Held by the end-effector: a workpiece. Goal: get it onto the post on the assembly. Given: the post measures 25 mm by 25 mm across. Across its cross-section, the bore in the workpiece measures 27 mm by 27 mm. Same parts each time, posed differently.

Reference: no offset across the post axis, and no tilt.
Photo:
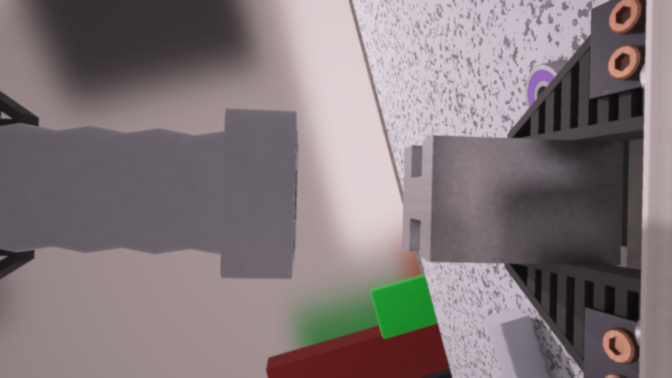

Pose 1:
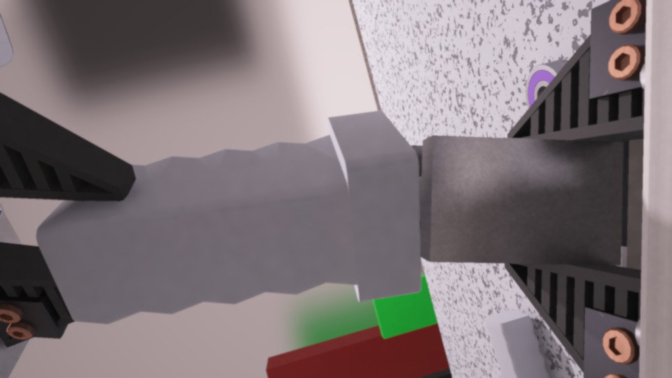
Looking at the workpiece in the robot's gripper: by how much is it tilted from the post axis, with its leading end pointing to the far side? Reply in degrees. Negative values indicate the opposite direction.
0
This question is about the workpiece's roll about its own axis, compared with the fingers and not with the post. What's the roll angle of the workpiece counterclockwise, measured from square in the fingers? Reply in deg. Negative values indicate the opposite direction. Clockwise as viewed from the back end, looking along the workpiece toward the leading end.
+18
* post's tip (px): (415, 198)
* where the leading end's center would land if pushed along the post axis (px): (415, 195)
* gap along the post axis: 3.6 mm
